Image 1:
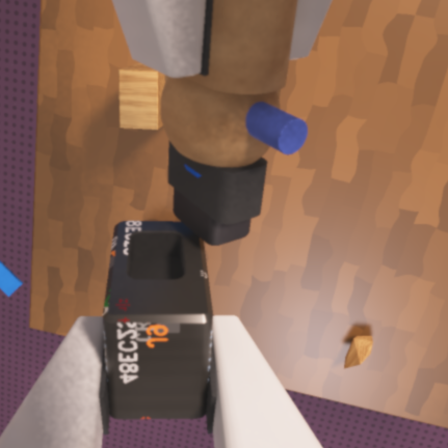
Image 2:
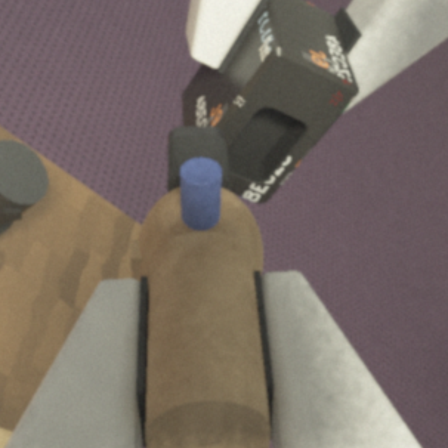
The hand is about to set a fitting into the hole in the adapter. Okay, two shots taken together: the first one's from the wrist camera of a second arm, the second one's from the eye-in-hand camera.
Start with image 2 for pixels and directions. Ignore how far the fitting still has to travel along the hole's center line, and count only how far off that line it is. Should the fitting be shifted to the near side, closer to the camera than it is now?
No
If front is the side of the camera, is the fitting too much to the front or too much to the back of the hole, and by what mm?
Too much to the front, 2 mm.
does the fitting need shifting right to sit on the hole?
yes
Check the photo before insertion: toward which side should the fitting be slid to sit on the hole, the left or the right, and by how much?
The right, 13 mm
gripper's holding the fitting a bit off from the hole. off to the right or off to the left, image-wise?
to the left
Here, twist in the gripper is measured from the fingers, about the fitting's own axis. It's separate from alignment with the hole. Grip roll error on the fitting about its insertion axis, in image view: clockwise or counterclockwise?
clockwise
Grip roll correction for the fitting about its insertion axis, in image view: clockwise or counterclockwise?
counterclockwise
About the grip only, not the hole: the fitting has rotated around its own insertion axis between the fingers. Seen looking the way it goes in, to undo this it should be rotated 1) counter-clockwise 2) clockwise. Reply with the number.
1
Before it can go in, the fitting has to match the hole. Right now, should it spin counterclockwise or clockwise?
clockwise
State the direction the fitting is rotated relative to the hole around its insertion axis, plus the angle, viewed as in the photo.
counterclockwise, 30°
